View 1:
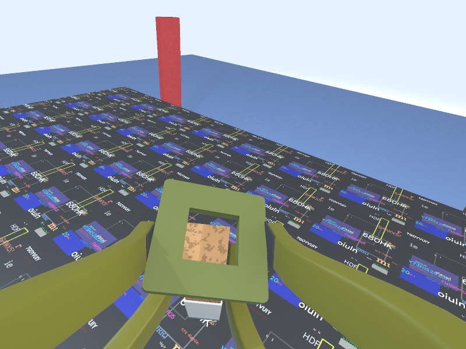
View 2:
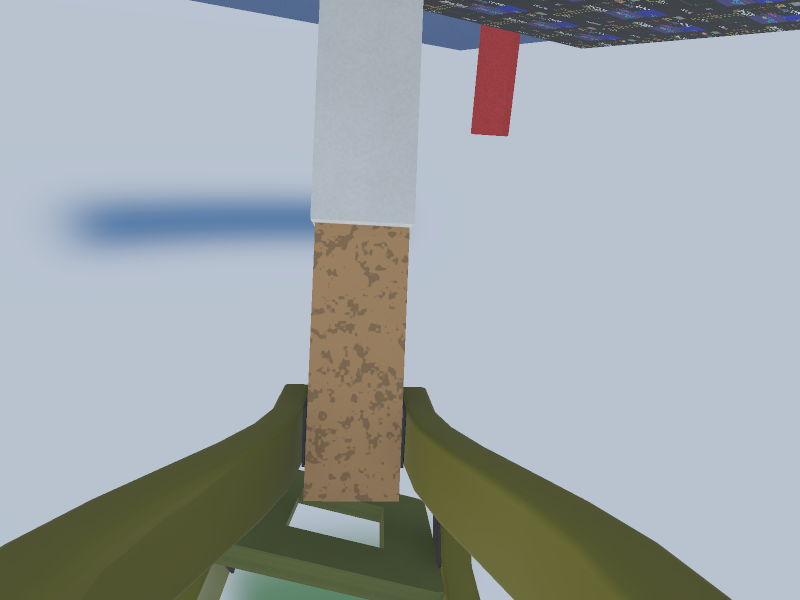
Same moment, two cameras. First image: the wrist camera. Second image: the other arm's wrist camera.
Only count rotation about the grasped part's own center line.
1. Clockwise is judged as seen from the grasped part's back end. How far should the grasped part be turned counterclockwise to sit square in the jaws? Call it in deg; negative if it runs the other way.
3

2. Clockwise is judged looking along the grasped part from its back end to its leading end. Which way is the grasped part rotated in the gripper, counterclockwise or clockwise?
Clockwise

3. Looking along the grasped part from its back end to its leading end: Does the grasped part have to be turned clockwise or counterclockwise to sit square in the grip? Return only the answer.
Counterclockwise
